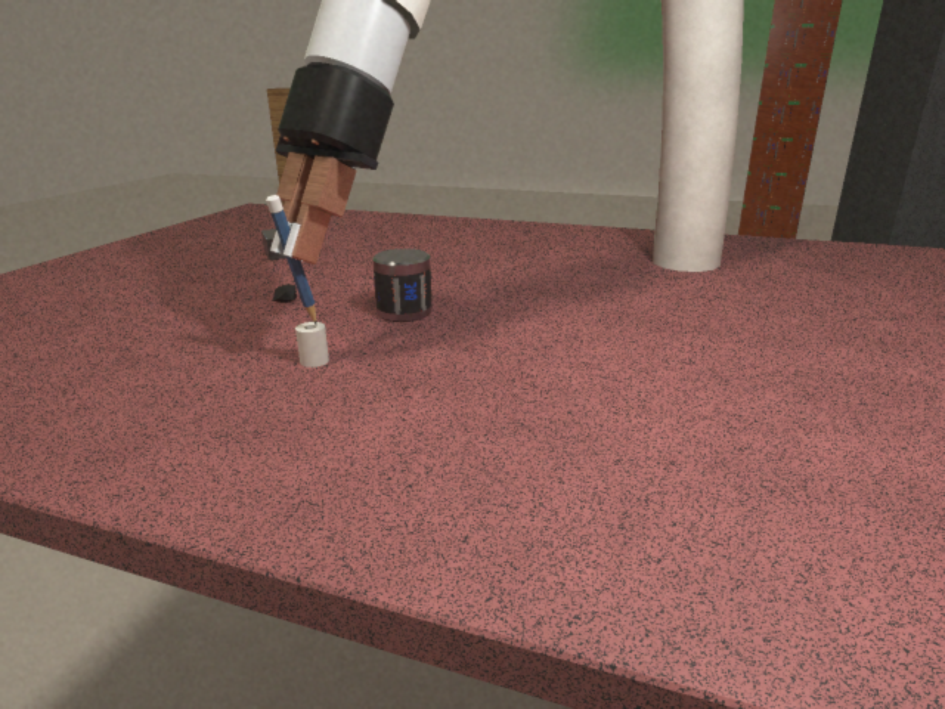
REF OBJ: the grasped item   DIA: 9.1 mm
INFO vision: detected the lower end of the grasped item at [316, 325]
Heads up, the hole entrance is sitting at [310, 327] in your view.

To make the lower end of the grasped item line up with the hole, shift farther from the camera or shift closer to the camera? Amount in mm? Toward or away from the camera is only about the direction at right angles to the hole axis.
Can't tell exactly from this view: probably between 2.0 mm farther and 16.0 mm farther. I'd look again from closer, or from another side.
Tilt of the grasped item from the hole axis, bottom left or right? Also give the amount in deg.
Right, 11°
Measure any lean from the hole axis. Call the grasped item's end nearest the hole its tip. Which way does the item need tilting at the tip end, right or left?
Left
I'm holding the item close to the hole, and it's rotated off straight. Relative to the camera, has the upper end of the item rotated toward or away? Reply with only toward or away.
toward
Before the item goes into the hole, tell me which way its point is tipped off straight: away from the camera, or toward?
Away
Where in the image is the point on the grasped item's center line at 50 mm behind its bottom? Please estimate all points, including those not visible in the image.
[296, 267]
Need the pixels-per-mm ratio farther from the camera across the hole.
0.4
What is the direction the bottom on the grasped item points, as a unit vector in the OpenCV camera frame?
[0.16, 0.82, 0.55]
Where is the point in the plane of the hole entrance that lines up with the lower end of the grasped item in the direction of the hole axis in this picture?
[316, 328]
